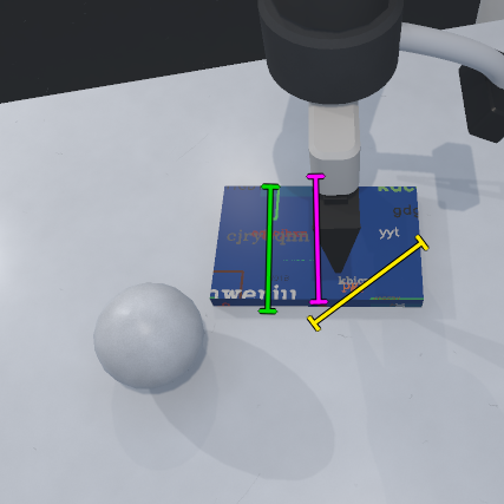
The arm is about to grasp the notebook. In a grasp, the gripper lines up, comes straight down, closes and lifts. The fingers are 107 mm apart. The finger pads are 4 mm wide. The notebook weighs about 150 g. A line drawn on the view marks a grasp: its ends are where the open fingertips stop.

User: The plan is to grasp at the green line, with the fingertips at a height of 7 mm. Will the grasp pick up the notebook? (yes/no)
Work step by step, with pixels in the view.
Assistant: Open fingertips: (270, 186) and (267, 311)
Way in: clear.
The fingers overlap it by 6 mm from their tips.
Width at the pads: 96 mm
Once gripped, the pads press on it head-on.
Weight: about 150 g
Center of mass: (318, 243), 37 mm horizontally from the middle of where it's gripped
The pads can hold that.
Answer: yes
